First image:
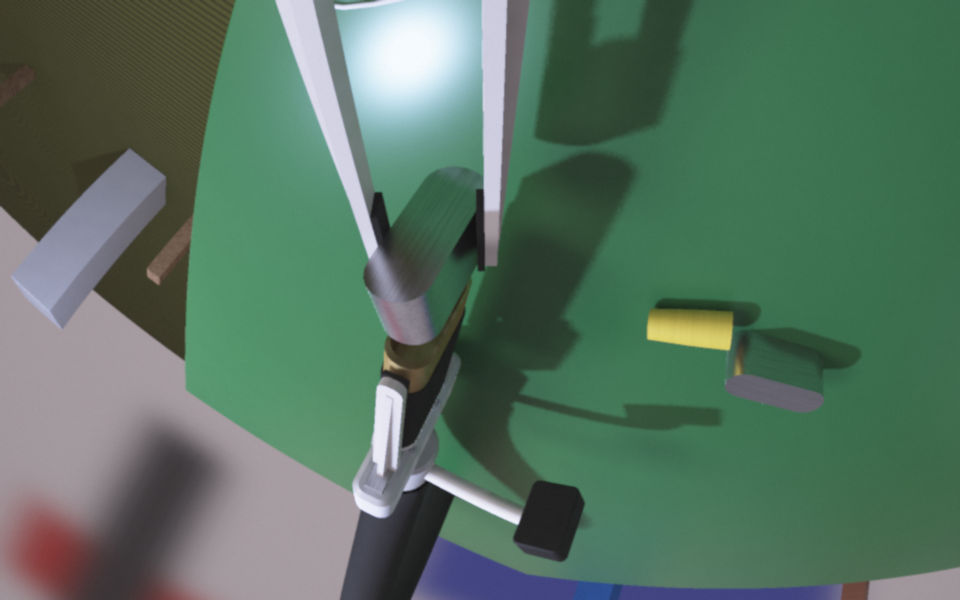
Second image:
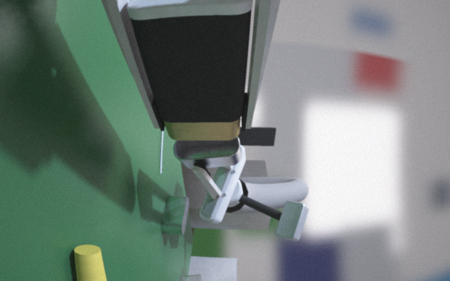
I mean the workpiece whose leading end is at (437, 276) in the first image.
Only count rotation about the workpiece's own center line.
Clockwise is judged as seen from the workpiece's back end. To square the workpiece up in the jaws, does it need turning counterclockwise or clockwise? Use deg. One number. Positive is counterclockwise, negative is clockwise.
25
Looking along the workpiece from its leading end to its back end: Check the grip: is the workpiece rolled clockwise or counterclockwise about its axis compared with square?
Counterclockwise
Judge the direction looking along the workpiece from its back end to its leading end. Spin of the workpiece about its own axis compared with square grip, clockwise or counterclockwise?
Clockwise
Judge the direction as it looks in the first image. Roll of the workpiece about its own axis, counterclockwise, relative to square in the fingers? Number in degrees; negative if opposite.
-25
